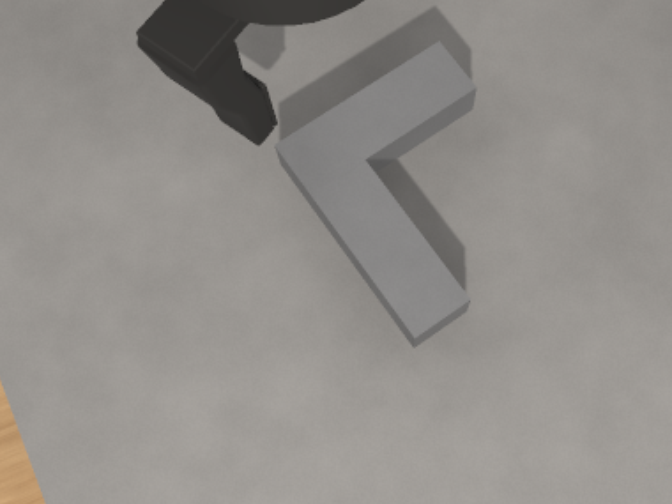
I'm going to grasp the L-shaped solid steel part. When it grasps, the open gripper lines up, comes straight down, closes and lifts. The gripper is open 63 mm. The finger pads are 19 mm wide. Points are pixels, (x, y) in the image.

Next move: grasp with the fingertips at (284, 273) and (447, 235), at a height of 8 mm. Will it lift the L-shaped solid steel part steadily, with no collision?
Yes
